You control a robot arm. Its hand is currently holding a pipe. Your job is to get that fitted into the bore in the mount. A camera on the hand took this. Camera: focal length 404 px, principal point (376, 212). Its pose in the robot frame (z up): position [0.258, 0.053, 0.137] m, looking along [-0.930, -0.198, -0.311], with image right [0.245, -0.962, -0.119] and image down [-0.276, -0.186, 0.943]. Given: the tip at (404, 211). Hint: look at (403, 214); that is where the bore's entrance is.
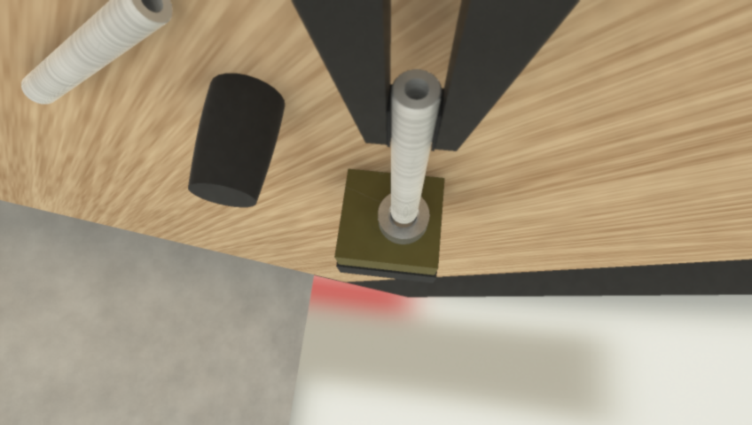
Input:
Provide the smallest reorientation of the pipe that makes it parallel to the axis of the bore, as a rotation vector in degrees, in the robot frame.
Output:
[0, 0, 0]

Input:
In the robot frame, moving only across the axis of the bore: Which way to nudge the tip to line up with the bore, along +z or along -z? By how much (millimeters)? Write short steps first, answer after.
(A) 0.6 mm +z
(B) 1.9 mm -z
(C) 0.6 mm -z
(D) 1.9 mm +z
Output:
Move right ≈ -0.1 mm, along [0.28, -0.96, 0.00]
Move farther from the camera ≈ 1.9 mm, along [0.00, 0.00, -1.00]
z: -0.1 × 0.0 + 1.9 × -1.0 = -1.9 mm
So: B

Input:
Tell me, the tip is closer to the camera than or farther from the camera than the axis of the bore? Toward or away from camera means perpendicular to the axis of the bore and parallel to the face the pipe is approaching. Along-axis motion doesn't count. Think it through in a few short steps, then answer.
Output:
Tip at (404, 211), bore at (403, 214)
Gap along the axis ≈ 10.6 mm
Pushed straight in, it lands at (403, 217)
Its miss has a component of 3.6 px closer to the camera
Scale that way ≈ 1.91 px/mm
Offset = 3.6 / 1.91 = 1.9 mm
So: closer

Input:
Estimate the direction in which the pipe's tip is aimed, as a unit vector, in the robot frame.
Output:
[-0.96, -0.28, 0.00]

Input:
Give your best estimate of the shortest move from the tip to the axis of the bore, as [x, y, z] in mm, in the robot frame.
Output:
[0.0, 0.1, -1.9]
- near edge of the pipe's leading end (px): (402, 223)
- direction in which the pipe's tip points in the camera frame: [0.03, 0.32, 0.95]
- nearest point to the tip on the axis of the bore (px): (404, 207)
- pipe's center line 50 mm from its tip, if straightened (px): (408, 165)
